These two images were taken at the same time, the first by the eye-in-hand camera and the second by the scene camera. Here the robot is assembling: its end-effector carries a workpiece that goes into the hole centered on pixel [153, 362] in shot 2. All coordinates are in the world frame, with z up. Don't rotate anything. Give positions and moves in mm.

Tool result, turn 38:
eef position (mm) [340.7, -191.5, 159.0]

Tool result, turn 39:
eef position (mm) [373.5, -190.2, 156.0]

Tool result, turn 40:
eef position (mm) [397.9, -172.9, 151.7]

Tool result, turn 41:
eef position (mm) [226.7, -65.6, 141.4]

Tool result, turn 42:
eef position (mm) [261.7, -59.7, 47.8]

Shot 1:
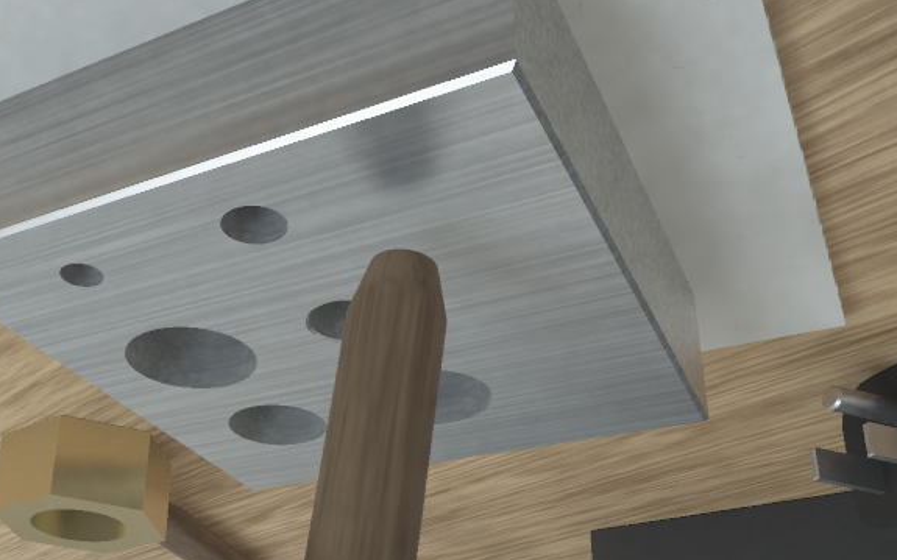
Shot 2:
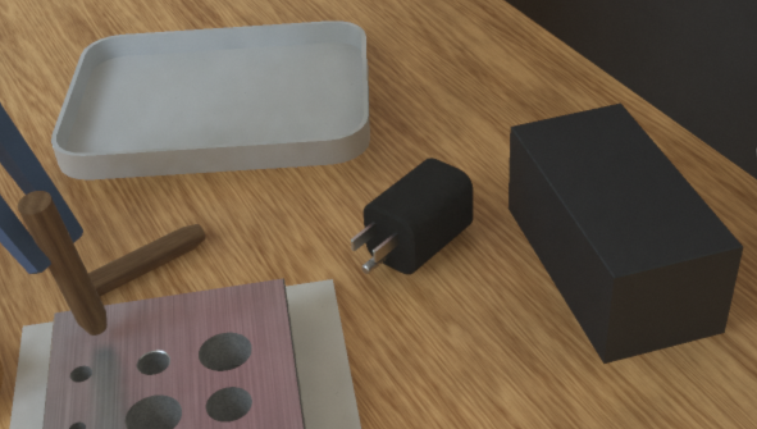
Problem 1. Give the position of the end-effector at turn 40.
[397.9, -172.9, 151.7]
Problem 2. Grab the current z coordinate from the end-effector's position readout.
47.8 mm
